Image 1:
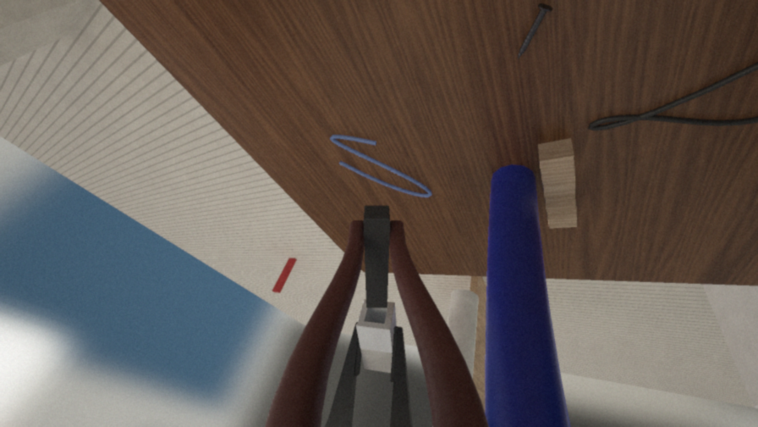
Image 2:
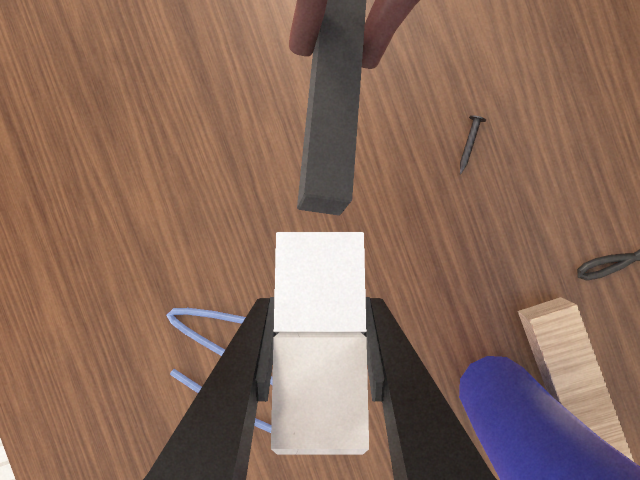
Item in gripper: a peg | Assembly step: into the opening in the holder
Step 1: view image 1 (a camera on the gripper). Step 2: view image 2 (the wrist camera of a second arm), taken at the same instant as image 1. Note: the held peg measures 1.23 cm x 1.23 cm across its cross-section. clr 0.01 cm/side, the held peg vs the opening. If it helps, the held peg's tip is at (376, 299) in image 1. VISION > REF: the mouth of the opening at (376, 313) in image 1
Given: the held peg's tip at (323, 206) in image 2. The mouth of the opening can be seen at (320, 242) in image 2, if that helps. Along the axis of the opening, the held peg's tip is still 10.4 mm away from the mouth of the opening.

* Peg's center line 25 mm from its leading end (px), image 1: (376, 270)
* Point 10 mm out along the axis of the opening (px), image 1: (374, 302)
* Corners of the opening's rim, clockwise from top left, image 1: (368, 304), (387, 306), (384, 323), (363, 321)
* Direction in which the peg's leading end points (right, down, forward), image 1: [0.00, 0.84, 0.55]
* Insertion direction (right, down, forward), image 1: [0.08, 0.84, 0.53]
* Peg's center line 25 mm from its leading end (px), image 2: (330, 120)
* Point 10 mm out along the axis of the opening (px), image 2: (320, 205)
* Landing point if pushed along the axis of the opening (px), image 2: (323, 244)
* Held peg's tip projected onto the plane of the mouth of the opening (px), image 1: (378, 311)

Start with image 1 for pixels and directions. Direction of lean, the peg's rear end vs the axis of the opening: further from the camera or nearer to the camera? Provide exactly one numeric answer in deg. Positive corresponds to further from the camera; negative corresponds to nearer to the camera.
-1

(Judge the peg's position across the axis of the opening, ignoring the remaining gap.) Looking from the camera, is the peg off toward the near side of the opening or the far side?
Far side

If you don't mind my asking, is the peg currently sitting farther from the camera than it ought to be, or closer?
farther

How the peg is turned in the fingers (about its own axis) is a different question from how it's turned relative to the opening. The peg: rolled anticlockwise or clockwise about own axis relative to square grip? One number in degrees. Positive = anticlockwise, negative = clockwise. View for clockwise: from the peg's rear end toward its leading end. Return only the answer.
0

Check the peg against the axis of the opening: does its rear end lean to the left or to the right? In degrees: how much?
5° right

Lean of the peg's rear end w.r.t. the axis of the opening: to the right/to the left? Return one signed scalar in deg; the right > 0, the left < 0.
5

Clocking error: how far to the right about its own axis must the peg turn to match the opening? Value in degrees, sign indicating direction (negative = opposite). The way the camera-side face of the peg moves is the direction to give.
-11

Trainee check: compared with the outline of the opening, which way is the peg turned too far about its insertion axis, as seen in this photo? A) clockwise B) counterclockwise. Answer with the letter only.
B

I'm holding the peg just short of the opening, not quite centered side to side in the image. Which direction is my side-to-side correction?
Leftward.

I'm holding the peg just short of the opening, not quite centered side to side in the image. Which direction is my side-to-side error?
Rightward.

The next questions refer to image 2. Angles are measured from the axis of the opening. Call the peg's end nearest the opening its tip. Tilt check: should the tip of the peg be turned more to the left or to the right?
right

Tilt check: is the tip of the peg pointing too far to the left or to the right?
left

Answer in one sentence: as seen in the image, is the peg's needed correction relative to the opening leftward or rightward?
Its needed correction is leftward.

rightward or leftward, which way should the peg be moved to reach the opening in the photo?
leftward
